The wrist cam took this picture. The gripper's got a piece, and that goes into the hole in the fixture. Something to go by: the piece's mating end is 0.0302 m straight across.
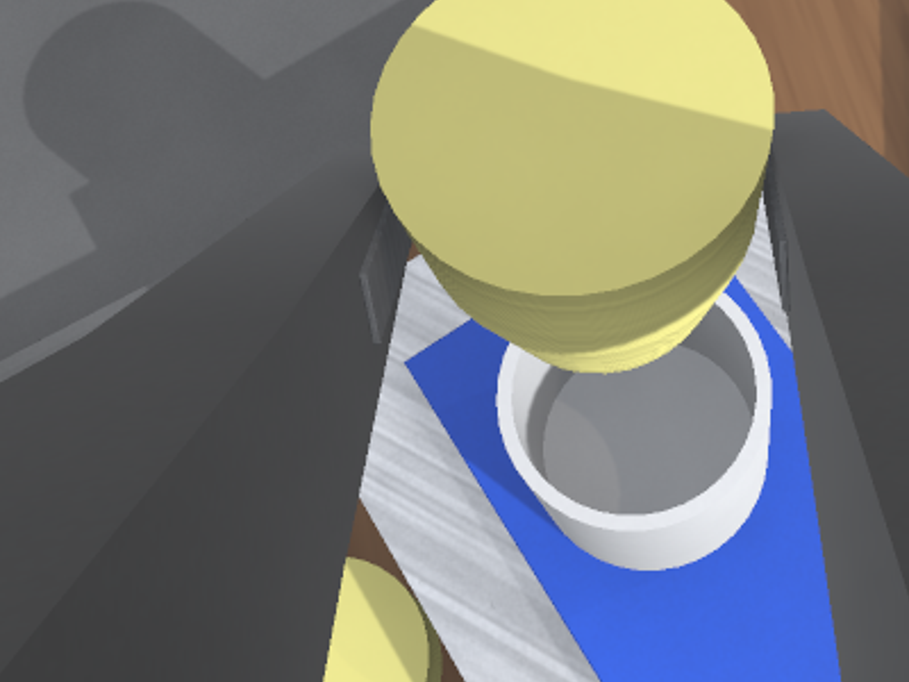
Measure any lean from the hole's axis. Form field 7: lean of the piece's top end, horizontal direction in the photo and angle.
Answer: Right, 2°
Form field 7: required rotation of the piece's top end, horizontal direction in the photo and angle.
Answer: Left, 2°
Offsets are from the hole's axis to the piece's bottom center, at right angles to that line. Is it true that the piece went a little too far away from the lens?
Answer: Yes
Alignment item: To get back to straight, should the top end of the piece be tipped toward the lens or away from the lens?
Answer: The top end should be tipped 4° toward the lens.
